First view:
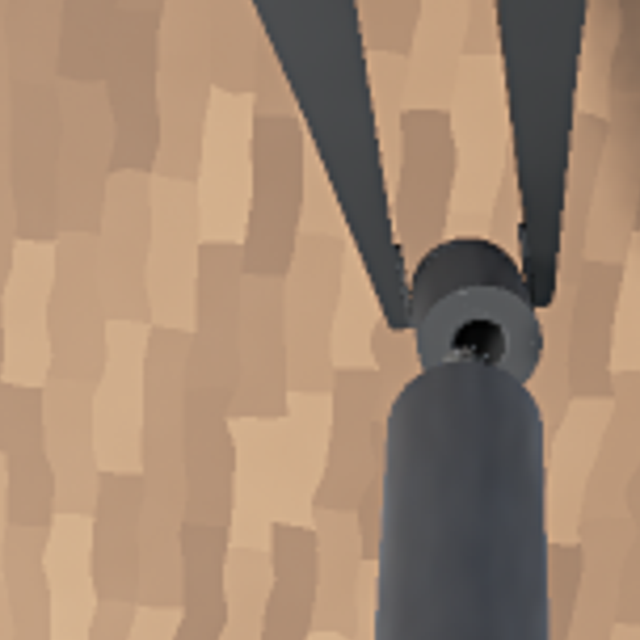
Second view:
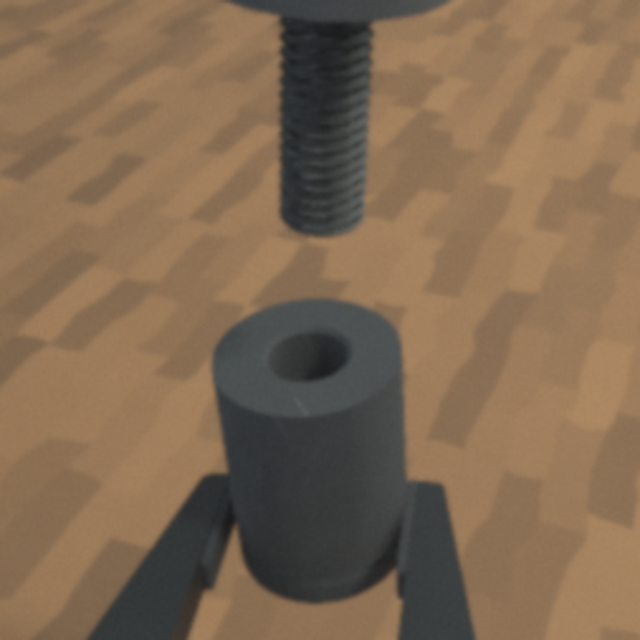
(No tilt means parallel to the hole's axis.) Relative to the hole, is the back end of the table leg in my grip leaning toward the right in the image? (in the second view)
Yes

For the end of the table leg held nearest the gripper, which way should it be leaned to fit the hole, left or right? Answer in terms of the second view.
left

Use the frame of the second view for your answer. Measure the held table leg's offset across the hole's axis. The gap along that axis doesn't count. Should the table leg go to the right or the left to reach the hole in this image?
The left

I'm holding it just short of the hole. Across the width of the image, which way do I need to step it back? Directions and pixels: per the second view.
To the left.

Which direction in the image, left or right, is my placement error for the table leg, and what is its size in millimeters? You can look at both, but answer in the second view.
Right, 2.5 mm

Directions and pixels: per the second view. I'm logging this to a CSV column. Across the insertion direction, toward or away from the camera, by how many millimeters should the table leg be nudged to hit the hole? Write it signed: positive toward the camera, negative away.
-4.0

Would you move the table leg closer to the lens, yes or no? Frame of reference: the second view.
No
